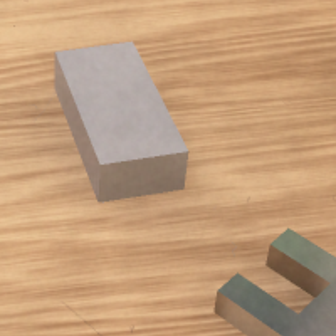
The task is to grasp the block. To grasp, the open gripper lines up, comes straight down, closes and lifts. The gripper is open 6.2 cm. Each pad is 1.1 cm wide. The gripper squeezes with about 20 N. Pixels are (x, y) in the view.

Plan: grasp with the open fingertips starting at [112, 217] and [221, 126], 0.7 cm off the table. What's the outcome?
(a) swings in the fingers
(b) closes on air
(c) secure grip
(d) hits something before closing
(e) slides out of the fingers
e
